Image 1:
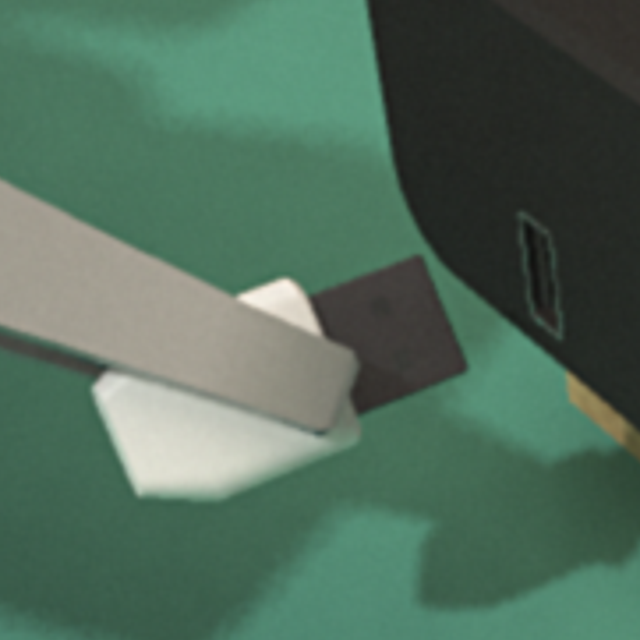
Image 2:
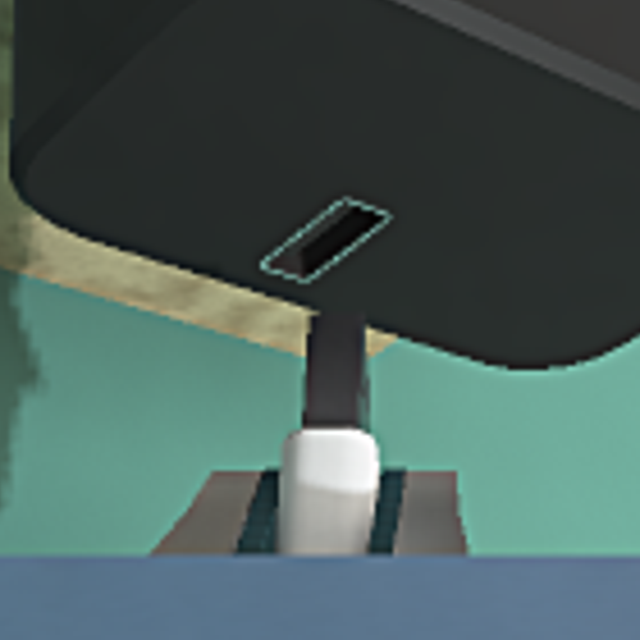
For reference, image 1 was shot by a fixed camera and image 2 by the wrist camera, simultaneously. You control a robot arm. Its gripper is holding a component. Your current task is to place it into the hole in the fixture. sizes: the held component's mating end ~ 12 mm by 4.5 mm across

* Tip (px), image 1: (440,314)
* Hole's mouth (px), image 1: (541,276)
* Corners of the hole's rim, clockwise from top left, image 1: (520,213), (549,236), (560,337), (533,313)
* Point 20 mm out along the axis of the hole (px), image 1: (365,360)
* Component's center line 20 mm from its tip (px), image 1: (243,392)
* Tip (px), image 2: (340,349)
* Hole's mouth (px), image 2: (324,241)
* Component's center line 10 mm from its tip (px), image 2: (335,452)
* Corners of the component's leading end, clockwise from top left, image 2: (308,310), (363,310), (370,386), (318,386)
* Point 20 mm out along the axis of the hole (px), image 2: (339,445)
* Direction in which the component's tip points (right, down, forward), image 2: [0.00, -0.83, 0.56]
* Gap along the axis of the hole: 11 mm
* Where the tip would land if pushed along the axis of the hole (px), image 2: (331,235)
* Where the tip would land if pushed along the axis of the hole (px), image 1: (539,266)

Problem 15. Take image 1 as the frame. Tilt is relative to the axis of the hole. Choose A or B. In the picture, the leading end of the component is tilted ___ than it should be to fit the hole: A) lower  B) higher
A

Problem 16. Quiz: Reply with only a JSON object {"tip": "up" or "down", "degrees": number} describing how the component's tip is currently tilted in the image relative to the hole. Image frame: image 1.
{"tip": "down", "degrees": 3.9}

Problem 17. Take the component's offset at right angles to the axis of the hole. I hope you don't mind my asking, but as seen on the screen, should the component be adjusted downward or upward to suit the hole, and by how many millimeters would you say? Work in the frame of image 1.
Downward, 1 mm

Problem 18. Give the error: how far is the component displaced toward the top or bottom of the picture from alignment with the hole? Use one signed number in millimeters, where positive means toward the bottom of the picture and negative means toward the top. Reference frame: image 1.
-1 mm

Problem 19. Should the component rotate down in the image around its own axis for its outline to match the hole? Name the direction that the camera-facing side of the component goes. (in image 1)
Yes

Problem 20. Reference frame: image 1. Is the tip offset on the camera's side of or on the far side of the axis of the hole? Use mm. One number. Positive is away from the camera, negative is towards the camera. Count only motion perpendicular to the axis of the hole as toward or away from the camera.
-1

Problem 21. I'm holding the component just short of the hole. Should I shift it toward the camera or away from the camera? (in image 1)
I should shift it away from the camera.

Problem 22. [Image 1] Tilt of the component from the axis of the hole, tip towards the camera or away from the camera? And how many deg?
5.8° towards

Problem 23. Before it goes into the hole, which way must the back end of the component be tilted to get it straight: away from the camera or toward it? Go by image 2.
The back end must be tilted 3.7° away from the camera.

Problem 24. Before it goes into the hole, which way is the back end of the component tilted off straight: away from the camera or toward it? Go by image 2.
The back end is tilted 3.7° toward the camera.
